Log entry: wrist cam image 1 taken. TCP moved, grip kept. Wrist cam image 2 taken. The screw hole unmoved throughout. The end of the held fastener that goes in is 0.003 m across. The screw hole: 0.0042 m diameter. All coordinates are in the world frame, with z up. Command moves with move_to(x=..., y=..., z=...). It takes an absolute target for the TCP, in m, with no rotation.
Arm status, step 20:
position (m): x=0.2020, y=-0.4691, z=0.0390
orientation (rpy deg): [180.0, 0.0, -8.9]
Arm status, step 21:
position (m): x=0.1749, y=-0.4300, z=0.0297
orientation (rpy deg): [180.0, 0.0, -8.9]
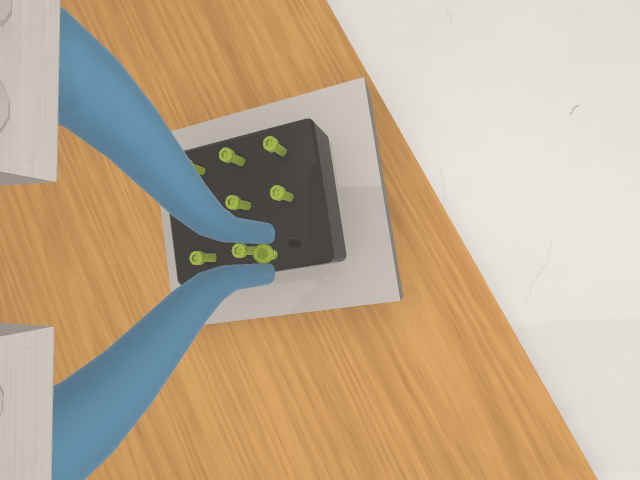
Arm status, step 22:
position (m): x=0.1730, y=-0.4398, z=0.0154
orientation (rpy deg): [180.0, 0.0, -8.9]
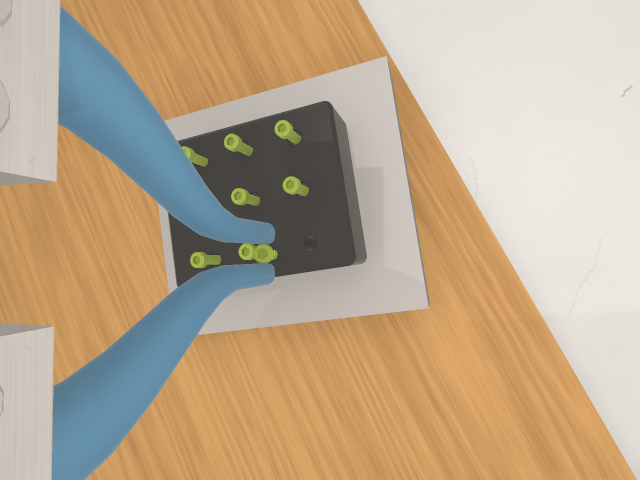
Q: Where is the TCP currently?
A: x=0.1730, y=-0.4398, z=0.0154

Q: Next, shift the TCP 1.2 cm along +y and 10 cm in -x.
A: move_to(x=0.0730, y=-0.4278, z=0.0154)

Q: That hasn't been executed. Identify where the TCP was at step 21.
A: x=0.1749, y=-0.4300, z=0.0297

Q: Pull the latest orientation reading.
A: [180.0, 0.0, -8.9]
